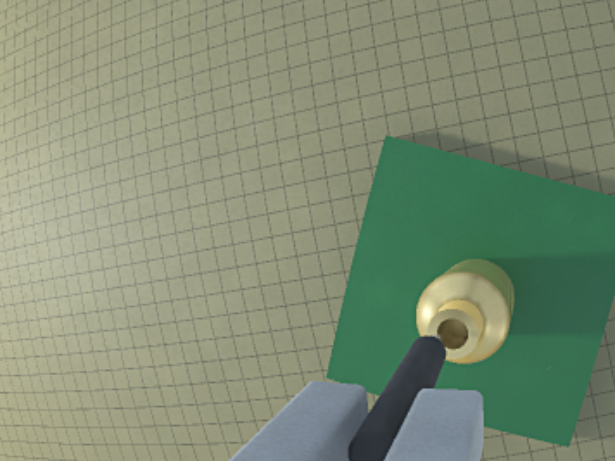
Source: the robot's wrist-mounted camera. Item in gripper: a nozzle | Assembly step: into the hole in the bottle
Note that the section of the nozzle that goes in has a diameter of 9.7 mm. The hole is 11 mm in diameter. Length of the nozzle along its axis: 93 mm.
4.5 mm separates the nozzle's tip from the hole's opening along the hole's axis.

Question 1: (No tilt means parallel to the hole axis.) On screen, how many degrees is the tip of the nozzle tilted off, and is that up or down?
2°, up
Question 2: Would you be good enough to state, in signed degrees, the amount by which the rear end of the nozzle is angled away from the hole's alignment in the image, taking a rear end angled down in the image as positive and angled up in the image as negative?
+2°
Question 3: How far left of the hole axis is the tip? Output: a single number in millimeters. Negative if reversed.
4.8
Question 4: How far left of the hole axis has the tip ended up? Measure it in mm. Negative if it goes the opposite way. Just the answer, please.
4.8
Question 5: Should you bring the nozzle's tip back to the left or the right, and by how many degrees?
The right, 2°
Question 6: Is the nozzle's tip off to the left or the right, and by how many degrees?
The left, 2°
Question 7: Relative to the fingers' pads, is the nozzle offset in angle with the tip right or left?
Left
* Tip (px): [436, 336]
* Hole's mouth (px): [452, 334]
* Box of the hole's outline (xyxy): [436, 318, 468, 349]
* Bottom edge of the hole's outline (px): [452, 349]
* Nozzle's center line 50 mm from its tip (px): [411, 385]
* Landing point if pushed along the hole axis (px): [438, 333]
